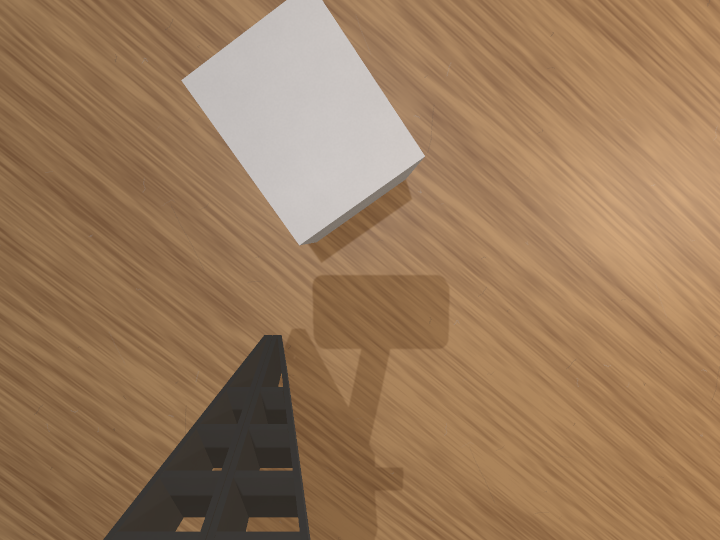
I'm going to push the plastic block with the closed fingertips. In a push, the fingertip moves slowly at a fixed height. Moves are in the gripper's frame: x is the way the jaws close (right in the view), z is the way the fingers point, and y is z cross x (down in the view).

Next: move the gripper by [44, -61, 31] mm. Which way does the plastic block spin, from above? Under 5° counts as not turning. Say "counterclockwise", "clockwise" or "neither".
counterclockwise

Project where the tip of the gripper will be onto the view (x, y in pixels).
[383, 180]

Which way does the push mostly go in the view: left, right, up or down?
up

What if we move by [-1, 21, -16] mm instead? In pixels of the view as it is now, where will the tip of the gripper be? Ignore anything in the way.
[273, 416]
